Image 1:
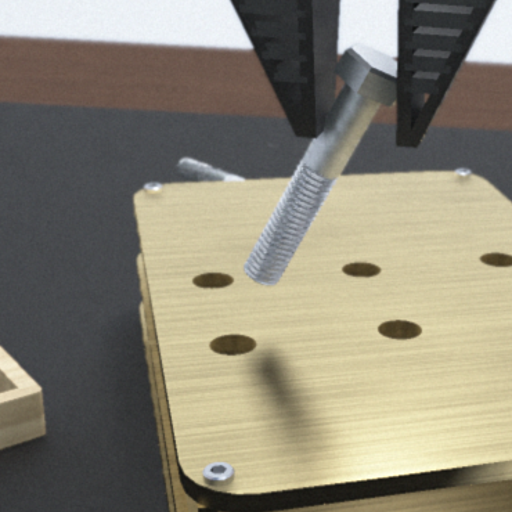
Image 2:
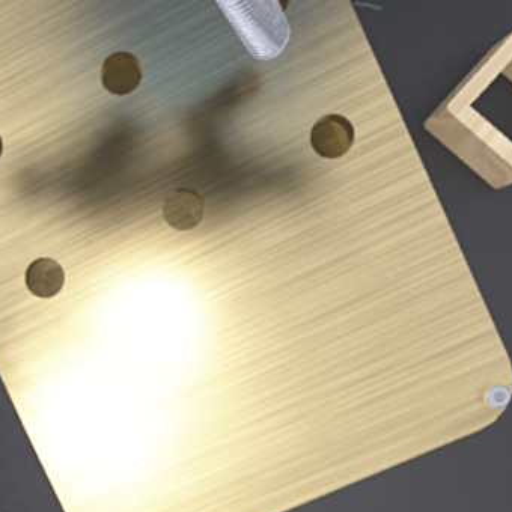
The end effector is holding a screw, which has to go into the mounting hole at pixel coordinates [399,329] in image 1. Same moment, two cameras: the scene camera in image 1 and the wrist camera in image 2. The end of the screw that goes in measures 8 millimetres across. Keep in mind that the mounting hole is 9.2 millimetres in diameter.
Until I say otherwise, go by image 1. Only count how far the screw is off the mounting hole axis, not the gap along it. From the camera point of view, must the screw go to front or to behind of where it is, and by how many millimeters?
To front, 5 mm
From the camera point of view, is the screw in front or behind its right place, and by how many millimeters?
Behind, 5 mm
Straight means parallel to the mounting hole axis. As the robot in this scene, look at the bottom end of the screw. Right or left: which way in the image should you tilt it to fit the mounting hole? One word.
right
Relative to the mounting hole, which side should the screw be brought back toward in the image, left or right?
Right
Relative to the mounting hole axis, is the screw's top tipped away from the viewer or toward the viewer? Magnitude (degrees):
Toward, 7 degrees
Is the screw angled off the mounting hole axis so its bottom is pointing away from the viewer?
Yes
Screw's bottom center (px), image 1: (260, 274)
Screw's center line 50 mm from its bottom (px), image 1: (377, 66)
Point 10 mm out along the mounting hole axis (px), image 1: (401, 284)
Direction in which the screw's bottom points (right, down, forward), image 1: [-0.49, 0.77, 0.41]
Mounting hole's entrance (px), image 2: (121, 73)
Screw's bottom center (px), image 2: (269, 38)
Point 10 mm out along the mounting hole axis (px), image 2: (118, 48)
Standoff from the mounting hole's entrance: 9 mm
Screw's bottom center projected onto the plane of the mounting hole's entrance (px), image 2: (259, 63)
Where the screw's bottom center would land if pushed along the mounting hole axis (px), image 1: (260, 316)
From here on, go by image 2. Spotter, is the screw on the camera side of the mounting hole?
No
